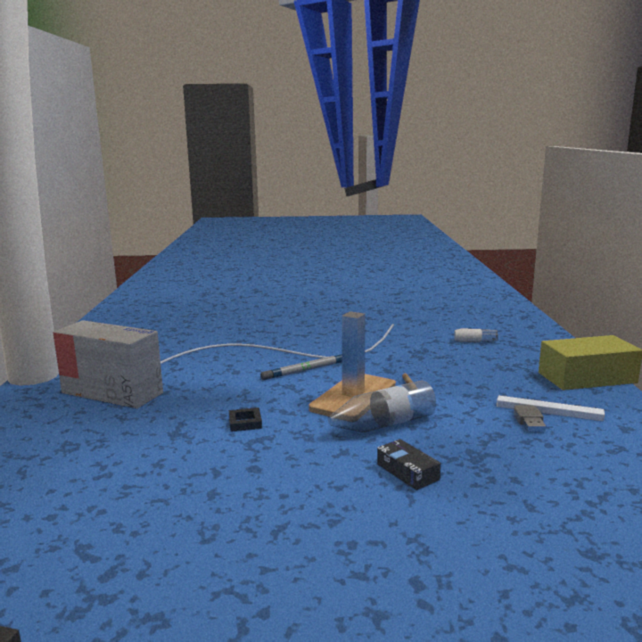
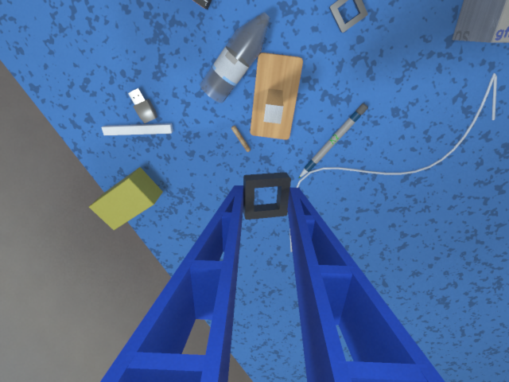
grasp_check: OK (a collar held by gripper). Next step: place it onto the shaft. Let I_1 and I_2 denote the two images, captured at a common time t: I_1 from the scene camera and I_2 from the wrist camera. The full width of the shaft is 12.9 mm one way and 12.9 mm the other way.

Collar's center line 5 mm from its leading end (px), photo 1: (363, 184)
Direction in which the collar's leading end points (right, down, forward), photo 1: [0.26, 0.95, 0.17]
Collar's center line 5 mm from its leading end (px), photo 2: (266, 197)
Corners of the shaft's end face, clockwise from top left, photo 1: (341, 315), (349, 311), (365, 313), (357, 318)
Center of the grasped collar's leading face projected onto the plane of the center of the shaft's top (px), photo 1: (364, 308)
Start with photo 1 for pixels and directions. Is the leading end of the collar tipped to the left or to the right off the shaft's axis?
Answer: Right
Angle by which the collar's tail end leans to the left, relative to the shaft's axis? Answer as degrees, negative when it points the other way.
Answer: 15
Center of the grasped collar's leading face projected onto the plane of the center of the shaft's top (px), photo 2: (269, 136)
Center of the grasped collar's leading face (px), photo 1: (365, 191)
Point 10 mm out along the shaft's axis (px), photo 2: (273, 117)
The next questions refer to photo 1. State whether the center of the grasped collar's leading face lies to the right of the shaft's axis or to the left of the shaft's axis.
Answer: Right
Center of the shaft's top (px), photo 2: (273, 114)
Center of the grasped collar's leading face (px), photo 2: (264, 192)
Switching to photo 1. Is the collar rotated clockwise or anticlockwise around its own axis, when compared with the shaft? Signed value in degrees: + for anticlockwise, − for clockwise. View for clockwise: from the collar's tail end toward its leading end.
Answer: 5
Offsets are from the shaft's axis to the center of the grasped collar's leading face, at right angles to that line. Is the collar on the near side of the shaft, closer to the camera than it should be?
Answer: No
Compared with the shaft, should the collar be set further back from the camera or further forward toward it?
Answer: Further forward
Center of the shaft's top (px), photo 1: (353, 314)
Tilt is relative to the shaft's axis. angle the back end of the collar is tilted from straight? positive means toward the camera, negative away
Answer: -6°
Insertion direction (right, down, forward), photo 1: [0.01, 0.96, 0.29]
